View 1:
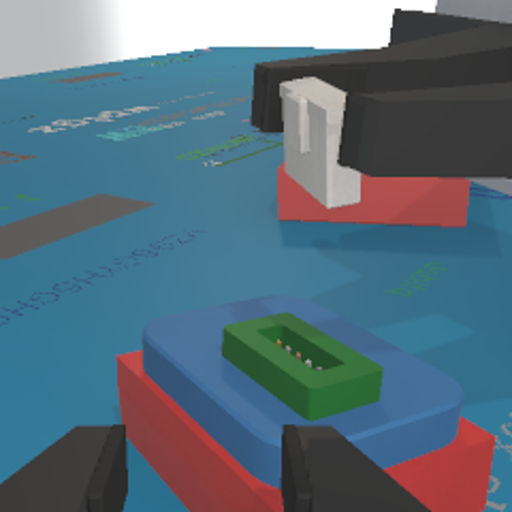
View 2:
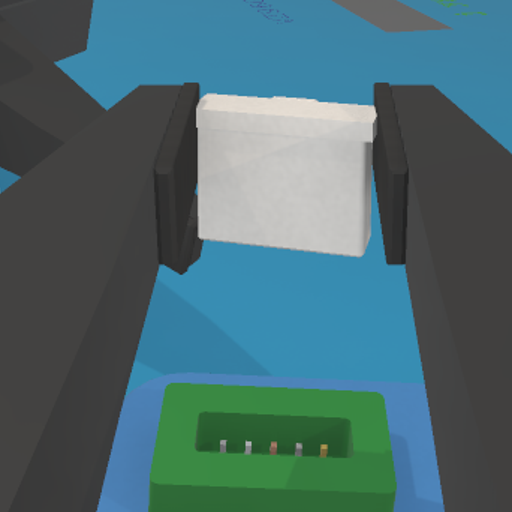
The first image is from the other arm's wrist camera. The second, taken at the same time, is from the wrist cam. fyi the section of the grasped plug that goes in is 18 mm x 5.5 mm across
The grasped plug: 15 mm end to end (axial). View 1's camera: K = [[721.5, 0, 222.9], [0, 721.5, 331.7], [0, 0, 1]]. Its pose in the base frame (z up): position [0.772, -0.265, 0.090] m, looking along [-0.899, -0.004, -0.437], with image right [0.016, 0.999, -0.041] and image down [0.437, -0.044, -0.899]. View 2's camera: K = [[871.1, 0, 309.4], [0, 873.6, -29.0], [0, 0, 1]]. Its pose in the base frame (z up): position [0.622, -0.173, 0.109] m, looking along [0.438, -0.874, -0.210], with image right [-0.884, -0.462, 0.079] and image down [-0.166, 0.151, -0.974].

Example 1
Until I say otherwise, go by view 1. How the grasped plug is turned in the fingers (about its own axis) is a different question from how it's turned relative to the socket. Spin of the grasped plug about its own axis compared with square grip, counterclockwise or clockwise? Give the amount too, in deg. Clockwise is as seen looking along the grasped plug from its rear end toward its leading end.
Clockwise, 12.6°
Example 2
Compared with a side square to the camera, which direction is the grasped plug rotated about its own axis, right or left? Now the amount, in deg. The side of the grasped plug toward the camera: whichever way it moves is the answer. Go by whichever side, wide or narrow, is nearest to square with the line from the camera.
Right, 22.3°
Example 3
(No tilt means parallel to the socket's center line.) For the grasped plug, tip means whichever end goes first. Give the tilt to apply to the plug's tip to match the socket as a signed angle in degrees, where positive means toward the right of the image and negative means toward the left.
-4.9°
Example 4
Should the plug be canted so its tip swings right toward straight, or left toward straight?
Left
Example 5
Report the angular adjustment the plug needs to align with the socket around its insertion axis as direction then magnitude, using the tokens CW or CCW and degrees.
CCW 14.6
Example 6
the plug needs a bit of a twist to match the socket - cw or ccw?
ccw
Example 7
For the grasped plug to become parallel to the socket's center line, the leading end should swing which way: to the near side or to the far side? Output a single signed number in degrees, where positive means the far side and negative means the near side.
-8.4
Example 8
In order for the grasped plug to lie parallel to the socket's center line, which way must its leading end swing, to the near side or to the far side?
Near side
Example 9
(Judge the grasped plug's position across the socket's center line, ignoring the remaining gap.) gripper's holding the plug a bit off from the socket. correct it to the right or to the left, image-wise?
to the left
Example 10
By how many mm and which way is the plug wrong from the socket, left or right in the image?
2 mm right
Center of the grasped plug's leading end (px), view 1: (320, 187)
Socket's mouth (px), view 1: (298, 346)
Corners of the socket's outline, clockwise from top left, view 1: (254, 330), (282, 324), (346, 363), (317, 371)
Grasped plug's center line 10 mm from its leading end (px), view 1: (319, 123)
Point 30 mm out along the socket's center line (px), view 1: (311, 170)
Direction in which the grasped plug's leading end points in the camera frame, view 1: [0.08, 0.85, 0.52]
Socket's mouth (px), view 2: (274, 434)
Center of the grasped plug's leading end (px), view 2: (284, 238)
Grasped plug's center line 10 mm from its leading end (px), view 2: (285, 148)
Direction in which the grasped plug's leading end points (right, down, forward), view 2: [-0.01, 0.99, 0.13]
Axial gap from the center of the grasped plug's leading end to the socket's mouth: 27 mm
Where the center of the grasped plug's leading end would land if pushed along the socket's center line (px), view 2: (267, 444)
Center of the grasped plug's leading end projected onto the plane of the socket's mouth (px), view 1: (308, 346)
